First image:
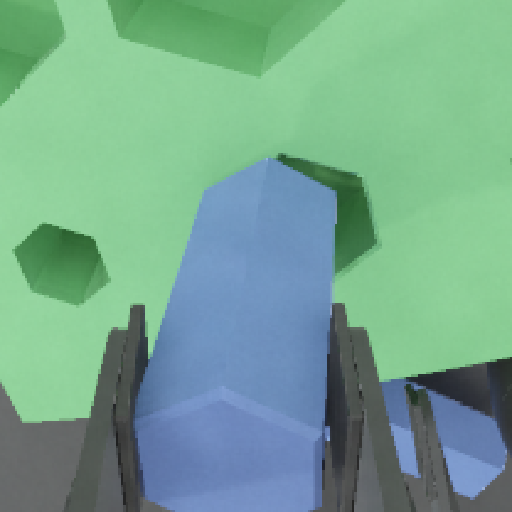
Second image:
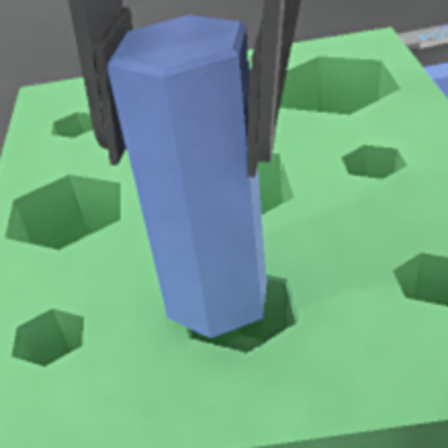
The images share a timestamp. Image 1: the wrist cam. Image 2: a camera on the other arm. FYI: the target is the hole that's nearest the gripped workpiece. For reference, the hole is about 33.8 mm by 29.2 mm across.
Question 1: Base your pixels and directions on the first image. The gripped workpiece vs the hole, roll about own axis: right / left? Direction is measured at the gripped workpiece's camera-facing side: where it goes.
Right
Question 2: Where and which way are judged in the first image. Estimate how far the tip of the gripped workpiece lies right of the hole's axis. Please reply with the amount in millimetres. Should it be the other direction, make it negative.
-6.5
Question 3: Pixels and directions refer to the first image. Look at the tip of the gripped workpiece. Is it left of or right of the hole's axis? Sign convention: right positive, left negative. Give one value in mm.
-6.5
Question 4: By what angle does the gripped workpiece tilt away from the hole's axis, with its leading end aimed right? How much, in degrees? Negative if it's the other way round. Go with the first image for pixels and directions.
1
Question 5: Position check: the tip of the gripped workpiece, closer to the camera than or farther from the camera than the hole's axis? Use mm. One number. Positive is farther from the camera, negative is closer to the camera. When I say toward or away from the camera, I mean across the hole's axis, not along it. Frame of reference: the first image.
-0.9
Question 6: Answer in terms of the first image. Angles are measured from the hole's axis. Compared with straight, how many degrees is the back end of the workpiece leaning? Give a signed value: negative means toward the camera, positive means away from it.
-2°
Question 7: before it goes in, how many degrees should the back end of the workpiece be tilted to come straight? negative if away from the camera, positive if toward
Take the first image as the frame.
-2°
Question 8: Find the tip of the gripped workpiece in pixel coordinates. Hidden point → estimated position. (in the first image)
(271, 220)
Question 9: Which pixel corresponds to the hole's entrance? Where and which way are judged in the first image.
(301, 225)
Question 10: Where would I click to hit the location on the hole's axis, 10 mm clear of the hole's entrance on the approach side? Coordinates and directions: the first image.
(299, 251)
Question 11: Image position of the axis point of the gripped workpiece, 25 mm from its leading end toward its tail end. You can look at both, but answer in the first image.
(259, 286)
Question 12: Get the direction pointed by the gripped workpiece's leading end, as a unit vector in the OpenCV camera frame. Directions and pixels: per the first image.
[0.11, -0.33, 0.94]
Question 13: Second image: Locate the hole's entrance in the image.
(239, 307)
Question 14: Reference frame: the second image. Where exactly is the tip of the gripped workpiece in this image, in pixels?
(218, 302)
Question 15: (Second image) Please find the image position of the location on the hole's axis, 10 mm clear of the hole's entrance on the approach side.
(236, 281)
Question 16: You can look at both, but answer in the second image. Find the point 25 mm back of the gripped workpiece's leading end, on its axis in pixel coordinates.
(207, 231)
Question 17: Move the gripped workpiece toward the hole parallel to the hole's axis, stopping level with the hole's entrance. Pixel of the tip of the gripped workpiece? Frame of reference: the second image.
(218, 303)
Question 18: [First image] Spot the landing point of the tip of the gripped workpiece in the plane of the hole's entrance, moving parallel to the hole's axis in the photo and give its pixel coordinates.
(271, 219)
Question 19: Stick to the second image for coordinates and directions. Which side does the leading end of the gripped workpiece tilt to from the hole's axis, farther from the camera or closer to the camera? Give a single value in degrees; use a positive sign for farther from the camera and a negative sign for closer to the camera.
-2
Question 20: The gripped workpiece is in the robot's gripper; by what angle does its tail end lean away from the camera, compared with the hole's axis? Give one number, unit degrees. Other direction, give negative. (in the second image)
2
